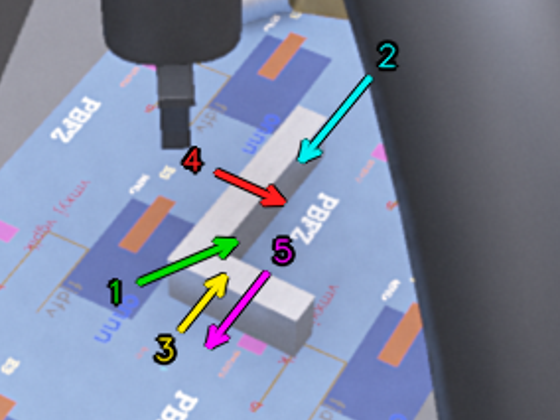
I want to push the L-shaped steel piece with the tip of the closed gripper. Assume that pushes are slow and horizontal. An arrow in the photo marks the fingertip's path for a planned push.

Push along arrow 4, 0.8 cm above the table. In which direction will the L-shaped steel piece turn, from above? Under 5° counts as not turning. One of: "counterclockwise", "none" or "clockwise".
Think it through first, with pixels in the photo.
The push goes from (217, 172) to (281, 201).
In the photo, it goes mostly right.
The center of mass is at (251, 234). Projected to the push's height, it's at (251, 243).
The push's line passes above the center of mass.
Pushing right, above the center of mass, turns it clockwise.
Answer: clockwise
